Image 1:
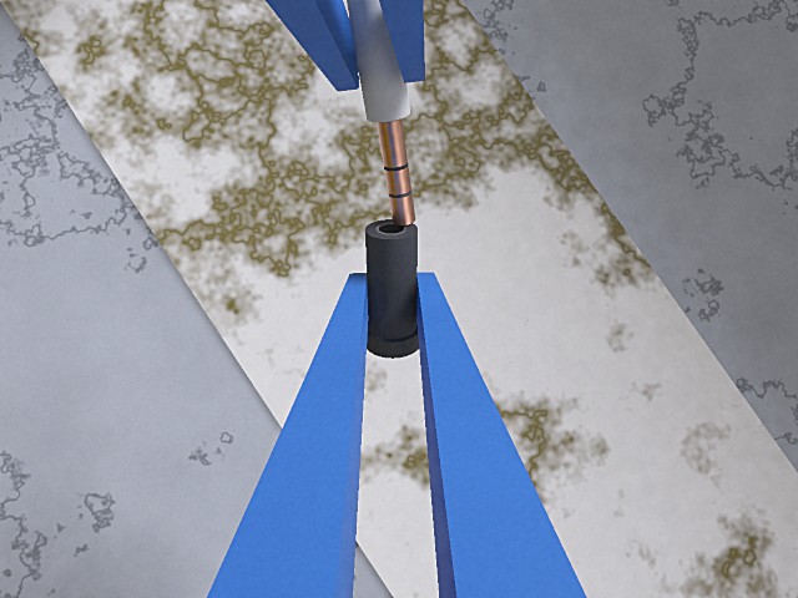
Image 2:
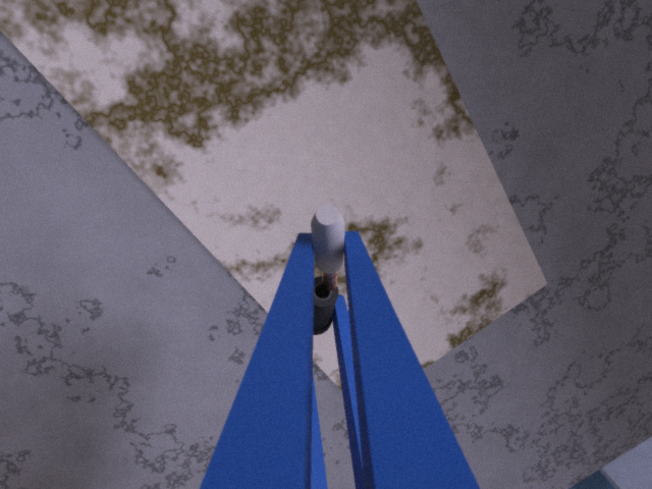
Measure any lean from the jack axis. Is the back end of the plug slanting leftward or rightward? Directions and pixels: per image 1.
It slants leftward.
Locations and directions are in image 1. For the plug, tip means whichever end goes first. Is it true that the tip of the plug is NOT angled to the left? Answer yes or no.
yes
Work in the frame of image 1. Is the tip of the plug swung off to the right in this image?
Yes.
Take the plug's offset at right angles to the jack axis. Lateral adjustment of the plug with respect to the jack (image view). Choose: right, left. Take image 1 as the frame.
Left
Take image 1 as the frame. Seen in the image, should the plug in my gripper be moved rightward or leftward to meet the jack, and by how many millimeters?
Leftward, 3.7 mm
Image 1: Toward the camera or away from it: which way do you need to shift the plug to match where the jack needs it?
Toward
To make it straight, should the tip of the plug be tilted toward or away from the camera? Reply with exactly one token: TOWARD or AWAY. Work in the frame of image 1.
TOWARD
